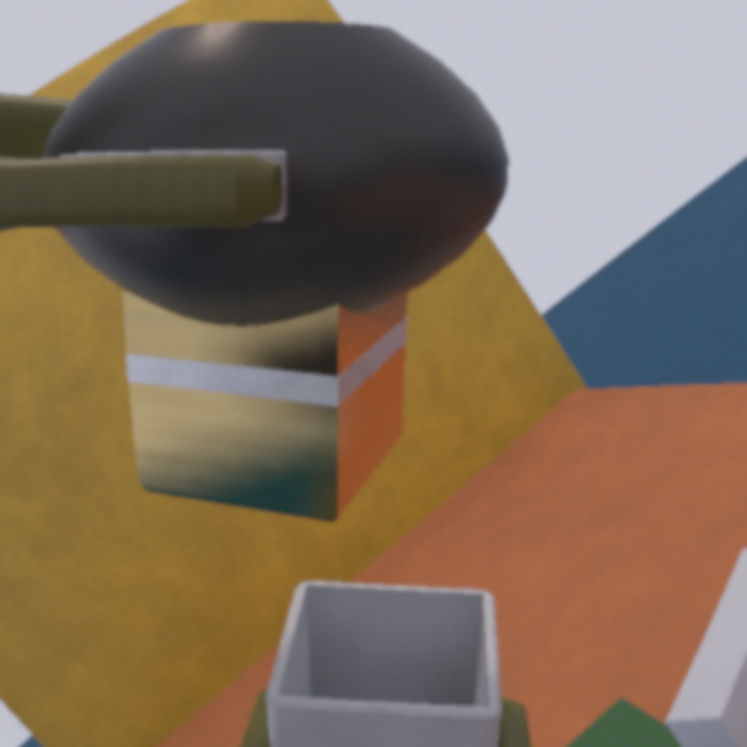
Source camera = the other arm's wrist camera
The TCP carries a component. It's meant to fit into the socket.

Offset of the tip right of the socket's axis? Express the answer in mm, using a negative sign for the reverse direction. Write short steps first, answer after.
Tip at (277, 465), socket at (389, 640)
Gap along the axis ≈ 19.4 mm
Pushed straight in, it lands at (284, 628)
Its miss has a component of 104.9 px left
Scale that way ≈ 9.26 px/mm
Offset = 104.9 / 9.26 = 11.3 mm
Final answer: -11.3

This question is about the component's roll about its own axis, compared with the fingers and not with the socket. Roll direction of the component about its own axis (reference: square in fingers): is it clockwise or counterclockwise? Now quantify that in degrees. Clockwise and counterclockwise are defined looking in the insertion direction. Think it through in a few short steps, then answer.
Across its tip, its midline runs from (193, 453) to (368, 478)
Square in the fingers, that would run from (187, 459) to (372, 471)
So it's rolled about 10° clockwise
Final answer: 10° clockwise

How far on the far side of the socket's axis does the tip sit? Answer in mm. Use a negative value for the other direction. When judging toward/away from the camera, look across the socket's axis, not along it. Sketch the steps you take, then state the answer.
Tip at (277, 465), socket at (389, 640)
Gap along the axis ≈ 19.4 mm
Pushed straight in, it lands at (284, 628)
Its miss has a component of 13.7 px away from the camera
Scale that way ≈ 5.32 px/mm
Offset = 13.7 / 5.32 = 2.6 mm
Final answer: 2.6

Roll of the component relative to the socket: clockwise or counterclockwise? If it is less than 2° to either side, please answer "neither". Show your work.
Across its tip, its midline runs from (193, 453) to (368, 478)
Matched to the socket, that would run from (185, 461) to (373, 469)
So it's rolled about 13° clockwise
Final answer: Clockwise

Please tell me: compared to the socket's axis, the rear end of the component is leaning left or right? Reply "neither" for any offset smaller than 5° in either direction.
neither

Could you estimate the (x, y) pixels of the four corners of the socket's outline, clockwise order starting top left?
(306, 584), (483, 593), (489, 706), (277, 695)

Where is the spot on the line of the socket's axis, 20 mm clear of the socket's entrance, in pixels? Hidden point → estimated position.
(393, 470)

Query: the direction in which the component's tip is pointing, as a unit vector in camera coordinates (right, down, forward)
[-0.05, 0.90, 0.43]
